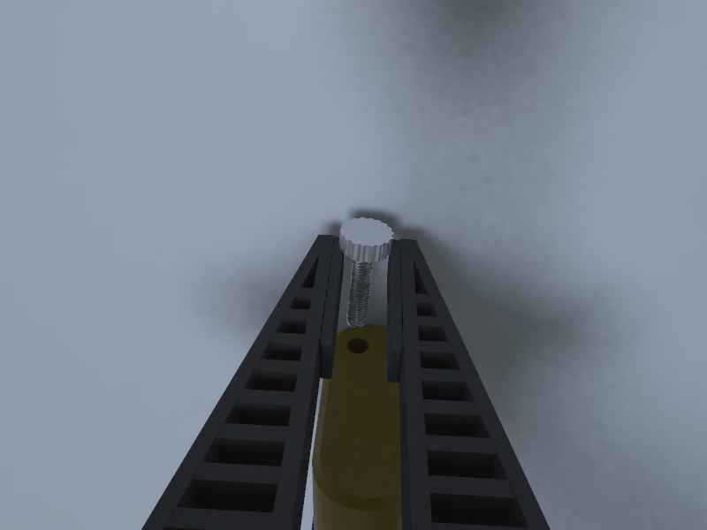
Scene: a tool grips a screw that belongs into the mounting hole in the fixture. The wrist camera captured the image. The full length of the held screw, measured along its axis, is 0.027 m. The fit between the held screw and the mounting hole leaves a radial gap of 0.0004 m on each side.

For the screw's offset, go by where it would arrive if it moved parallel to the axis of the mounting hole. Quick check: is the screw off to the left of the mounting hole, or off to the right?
It's off to the left.
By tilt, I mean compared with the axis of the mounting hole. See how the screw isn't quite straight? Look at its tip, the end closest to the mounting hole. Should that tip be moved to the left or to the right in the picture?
Right
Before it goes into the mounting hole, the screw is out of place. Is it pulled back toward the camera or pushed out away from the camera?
Pulled back
